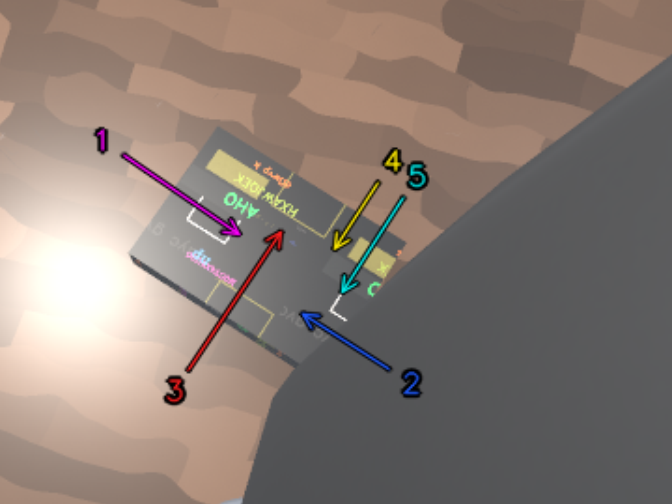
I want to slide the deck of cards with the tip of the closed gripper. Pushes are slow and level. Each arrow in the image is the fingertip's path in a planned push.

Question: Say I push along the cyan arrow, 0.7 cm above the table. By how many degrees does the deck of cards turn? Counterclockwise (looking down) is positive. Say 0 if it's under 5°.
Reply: -29
